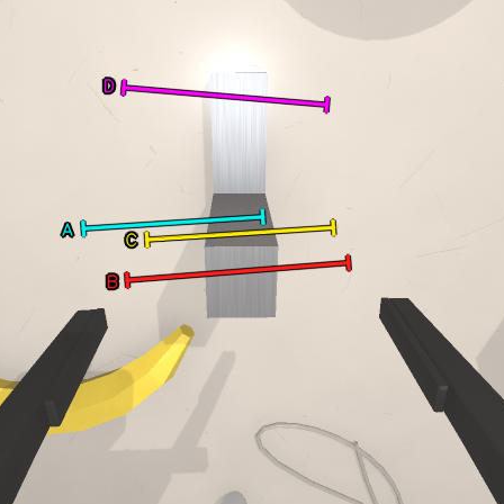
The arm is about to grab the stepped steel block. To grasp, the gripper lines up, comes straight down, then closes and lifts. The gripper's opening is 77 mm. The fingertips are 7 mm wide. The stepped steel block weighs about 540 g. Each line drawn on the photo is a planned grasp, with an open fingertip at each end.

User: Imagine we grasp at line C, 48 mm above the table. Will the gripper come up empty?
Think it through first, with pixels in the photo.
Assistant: Open fingertips: (147, 239) and (333, 227)
Way in: clear.
The fingers overlap it by 22 mm from their tips.
Width at the pads: 26 mm
Once gripped, the pads press on it head-on.
Weight: about 540 g
Center of mass: (239, 217), 1 mm horizontally from the middle of where it's gripped
The pads can hold that.
Answer: No.
